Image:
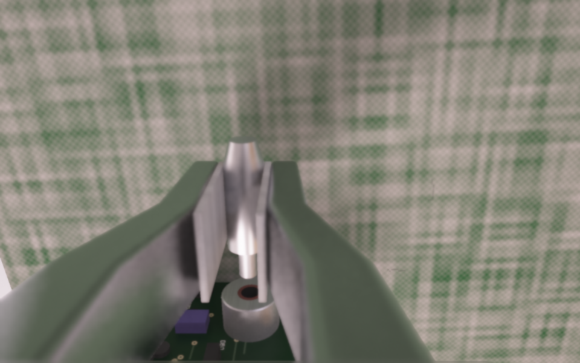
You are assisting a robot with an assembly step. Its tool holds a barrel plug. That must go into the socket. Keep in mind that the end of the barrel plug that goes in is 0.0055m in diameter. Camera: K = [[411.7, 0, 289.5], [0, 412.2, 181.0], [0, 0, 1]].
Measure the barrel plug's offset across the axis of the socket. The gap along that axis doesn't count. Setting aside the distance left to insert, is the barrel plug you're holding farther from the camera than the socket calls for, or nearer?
Nearer

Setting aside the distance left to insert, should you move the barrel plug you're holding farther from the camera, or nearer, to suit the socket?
Farther
